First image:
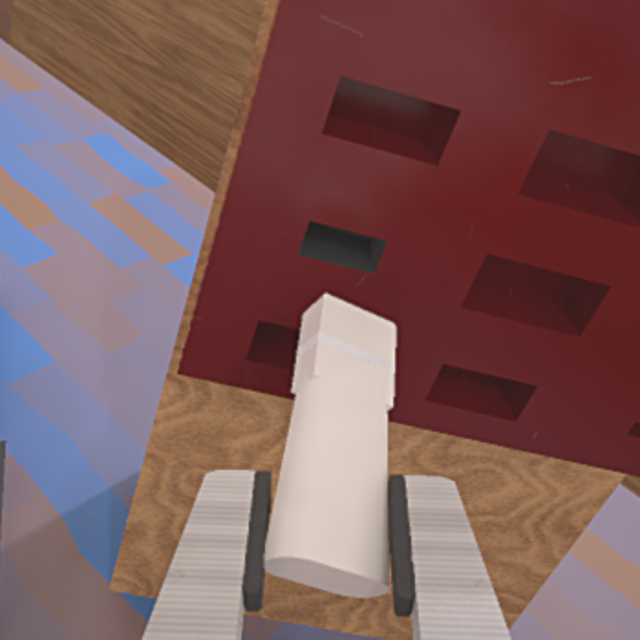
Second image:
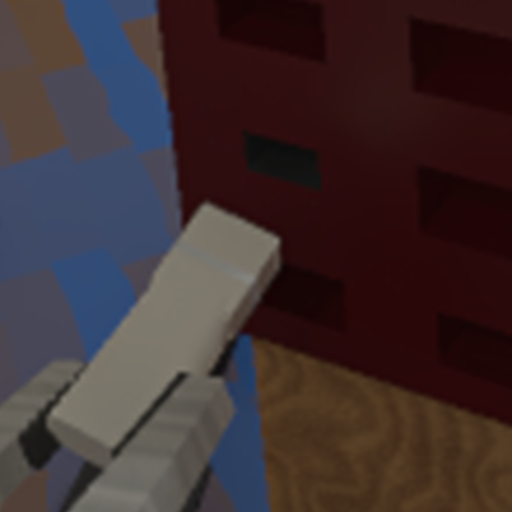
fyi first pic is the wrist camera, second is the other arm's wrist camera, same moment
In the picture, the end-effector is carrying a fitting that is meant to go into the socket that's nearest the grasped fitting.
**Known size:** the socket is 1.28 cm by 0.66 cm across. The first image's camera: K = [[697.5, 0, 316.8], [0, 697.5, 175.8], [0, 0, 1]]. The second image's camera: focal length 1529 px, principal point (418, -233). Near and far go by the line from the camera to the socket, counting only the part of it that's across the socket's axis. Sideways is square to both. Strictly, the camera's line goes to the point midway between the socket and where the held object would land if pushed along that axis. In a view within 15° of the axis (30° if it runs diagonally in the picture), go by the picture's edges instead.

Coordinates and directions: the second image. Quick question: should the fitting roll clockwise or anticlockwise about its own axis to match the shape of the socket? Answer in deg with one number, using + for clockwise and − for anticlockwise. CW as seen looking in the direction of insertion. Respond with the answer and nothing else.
-14
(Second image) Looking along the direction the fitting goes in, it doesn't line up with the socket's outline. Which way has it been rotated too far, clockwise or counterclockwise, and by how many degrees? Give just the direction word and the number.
clockwise 14
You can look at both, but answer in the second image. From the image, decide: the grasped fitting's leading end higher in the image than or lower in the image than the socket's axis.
lower
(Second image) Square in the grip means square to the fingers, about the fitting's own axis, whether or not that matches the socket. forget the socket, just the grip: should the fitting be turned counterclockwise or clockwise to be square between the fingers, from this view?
counterclockwise
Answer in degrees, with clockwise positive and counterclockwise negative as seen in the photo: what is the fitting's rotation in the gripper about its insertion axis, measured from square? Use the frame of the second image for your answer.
+30°
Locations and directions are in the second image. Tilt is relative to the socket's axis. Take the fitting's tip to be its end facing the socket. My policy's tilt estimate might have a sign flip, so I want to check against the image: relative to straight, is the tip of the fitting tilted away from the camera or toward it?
The tip is tilted toward the camera.
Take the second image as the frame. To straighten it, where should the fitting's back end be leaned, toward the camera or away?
It should be leaned toward the camera.
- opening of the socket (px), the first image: (342, 247)
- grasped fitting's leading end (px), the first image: (349, 317)
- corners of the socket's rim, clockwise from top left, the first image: (309, 220), (388, 241), (374, 273), (297, 254)
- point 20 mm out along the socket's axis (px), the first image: (346, 333)
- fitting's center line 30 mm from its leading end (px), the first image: (329, 541)
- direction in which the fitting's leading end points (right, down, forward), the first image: [0.11, -0.70, 0.71]
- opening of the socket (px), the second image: (281, 160)
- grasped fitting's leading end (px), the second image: (243, 231)
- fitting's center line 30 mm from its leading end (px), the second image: (113, 424)
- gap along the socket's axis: 13 mm
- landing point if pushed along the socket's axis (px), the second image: (293, 182)
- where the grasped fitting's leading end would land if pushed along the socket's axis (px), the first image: (346, 265)
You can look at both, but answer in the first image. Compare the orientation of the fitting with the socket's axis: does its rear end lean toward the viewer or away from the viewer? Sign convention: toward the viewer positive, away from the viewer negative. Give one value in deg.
-16
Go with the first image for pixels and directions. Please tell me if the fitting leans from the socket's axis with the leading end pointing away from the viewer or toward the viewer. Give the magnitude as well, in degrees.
toward, 16 degrees
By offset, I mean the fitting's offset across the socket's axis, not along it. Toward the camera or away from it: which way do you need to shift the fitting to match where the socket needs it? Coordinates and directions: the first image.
Toward
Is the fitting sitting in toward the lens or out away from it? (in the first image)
out
